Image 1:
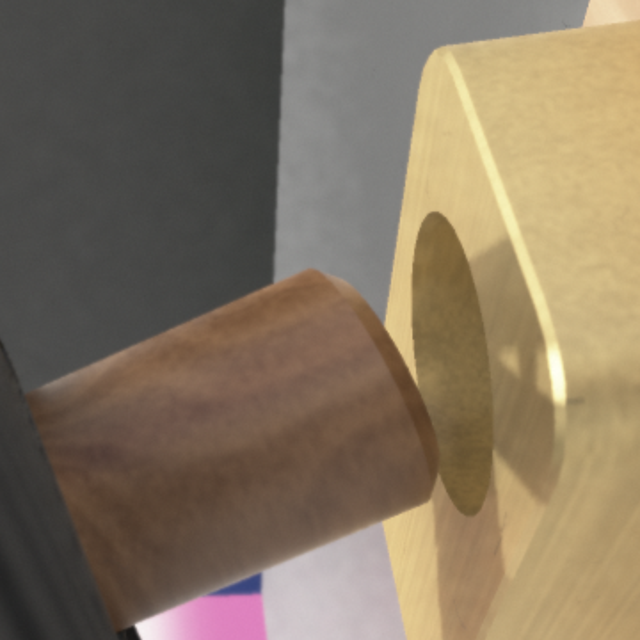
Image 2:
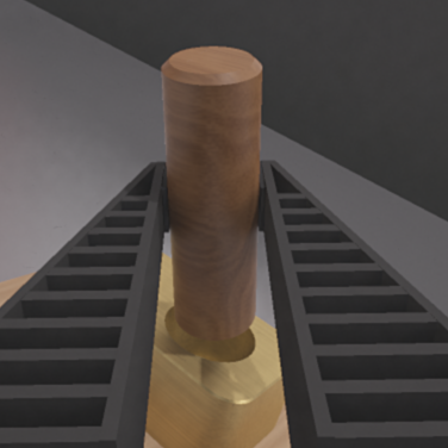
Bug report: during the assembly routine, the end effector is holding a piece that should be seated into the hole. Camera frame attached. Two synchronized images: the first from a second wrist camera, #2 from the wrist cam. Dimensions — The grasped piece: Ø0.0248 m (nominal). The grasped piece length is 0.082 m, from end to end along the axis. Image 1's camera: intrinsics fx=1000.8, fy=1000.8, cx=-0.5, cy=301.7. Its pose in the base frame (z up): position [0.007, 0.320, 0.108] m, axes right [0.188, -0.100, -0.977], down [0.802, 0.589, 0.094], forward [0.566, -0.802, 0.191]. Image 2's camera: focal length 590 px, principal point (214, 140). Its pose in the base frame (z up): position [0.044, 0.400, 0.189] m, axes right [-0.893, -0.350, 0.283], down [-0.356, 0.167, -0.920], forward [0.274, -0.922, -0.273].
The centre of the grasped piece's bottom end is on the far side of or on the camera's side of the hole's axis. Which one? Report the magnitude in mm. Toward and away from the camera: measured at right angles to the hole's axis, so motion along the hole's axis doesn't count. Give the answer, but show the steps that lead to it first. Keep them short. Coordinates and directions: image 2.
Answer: Image 2: tip at (215, 315), hole at (210, 329)
Image 1: tip at (382, 375), hole at (446, 362)
Let g be the gap along the axis, d the offset away from image 2's camera, and s the offset to the right in image 2
s ≈ -0.1 mm
In image 2 it looks 4.5 mm out along the axis: 0.84 g + 0.54 d = 4.5
In image 1 it looks 0.8 mm across the axis (down is positive): -0.5 d - 0.87 s = 0.8
Solving: g = 6.3 mm, d = -1.4 mm
Answer: 1.4 mm to the camera's side
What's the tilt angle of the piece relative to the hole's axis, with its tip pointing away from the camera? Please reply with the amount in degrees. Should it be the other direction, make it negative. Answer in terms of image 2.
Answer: 13
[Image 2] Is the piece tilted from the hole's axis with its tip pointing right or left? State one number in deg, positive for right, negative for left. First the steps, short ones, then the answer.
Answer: Tip at (215, 315)
50 mm back along its center line: (213, 172)
If it were straight, that would be at (265, 167)
The difference has a component of 46.0 px left
At about 3.63 px/mm, that's 46.0 / 3.63 = 12.7 mm
Its tail end leans asin(12.7 / 50) = 15° that way, so its tip points right
Answer: 15
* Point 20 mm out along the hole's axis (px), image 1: (236, 378)
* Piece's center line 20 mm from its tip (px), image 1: (192, 457)
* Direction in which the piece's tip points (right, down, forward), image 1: [0.91, -0.41, -0.09]
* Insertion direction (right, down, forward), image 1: [0.98, -0.09, -0.19]
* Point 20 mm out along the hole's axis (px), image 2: (229, 274)
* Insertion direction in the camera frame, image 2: [-0.28, 0.92, 0.27]
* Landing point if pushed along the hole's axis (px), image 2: (209, 332)
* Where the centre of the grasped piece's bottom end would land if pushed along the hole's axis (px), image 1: (450, 370)
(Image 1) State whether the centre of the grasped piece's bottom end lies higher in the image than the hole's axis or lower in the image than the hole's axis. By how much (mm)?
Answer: 0.8 mm lower
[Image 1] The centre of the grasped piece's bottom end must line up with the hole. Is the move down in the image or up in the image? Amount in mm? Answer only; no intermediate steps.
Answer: 0.8 mm up
